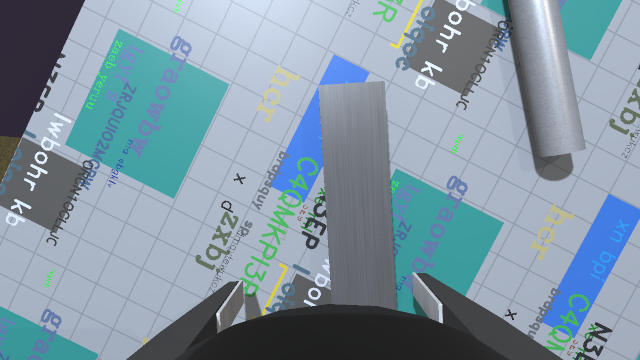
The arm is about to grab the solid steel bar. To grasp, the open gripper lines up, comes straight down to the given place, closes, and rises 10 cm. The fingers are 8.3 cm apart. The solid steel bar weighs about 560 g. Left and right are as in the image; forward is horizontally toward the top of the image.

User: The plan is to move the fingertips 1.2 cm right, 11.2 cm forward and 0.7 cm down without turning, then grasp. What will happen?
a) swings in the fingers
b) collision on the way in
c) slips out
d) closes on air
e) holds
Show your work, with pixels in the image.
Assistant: Open fingertips: (267, 64) and (435, 56)
Their height above the table: 0.8 cm
Way in: clear.
Between the pads: nothing. They close 0.7 cm to the side of it.
Answer: d

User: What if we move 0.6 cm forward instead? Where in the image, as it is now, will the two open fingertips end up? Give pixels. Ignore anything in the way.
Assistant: (243, 279) and (412, 272)
